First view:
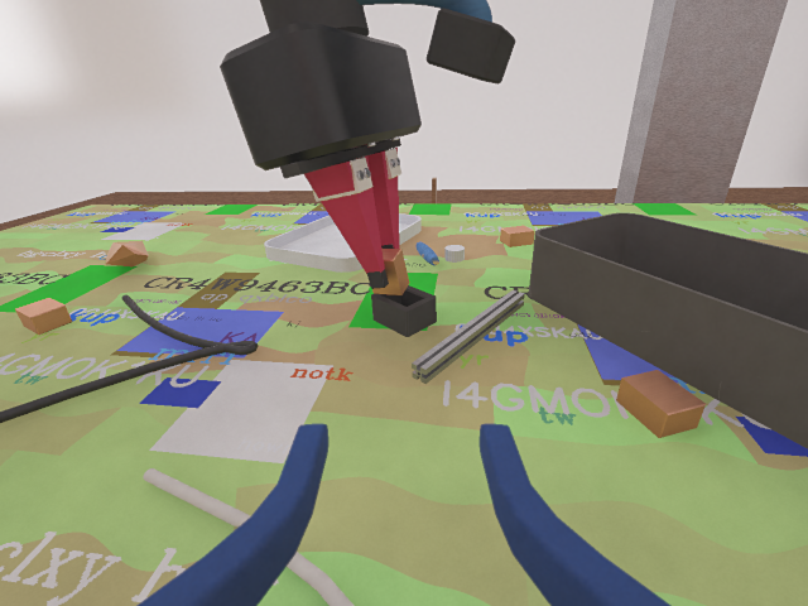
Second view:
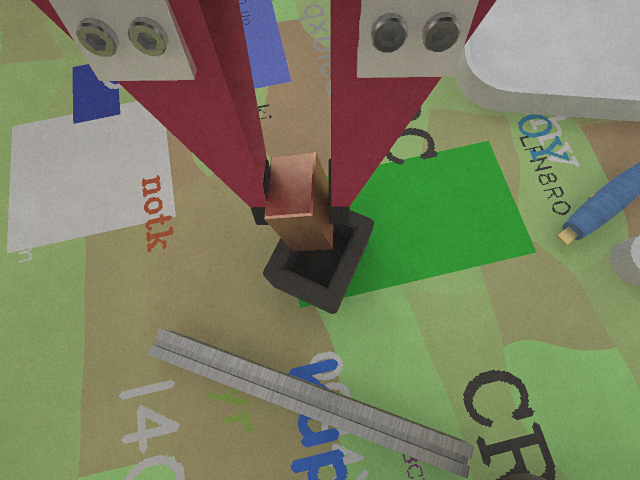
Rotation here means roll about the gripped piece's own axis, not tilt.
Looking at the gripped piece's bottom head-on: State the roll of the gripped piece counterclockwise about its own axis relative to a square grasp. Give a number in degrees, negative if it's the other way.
2
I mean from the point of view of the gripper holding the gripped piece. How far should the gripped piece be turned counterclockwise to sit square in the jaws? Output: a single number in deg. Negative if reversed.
2
